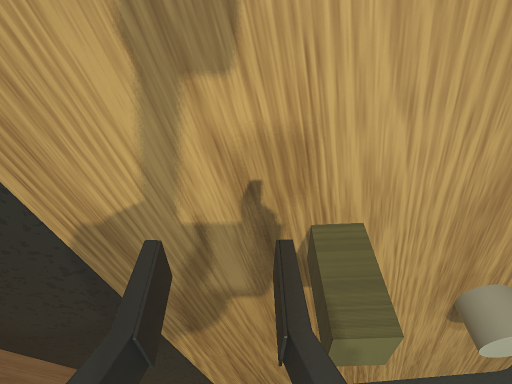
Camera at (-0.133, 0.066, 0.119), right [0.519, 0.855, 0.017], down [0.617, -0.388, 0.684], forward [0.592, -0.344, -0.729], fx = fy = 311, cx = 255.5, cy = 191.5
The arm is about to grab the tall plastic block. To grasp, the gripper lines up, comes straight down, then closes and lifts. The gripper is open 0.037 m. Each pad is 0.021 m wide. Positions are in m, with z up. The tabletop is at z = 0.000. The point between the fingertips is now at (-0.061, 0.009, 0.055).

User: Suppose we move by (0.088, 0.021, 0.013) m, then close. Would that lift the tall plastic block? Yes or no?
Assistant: No

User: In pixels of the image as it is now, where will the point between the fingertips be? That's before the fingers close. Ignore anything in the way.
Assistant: (368, 360)

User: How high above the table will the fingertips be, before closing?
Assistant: 0.068 m

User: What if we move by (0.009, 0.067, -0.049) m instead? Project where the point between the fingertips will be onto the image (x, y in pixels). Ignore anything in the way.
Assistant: (376, 116)

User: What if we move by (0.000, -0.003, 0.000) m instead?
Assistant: (215, 261)

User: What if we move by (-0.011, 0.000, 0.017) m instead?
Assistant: (195, 289)

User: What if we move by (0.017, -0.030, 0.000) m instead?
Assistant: (185, 302)

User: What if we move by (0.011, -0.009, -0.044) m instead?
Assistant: (225, 198)

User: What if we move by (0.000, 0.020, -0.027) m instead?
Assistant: (268, 184)

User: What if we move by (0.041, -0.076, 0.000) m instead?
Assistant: (147, 345)
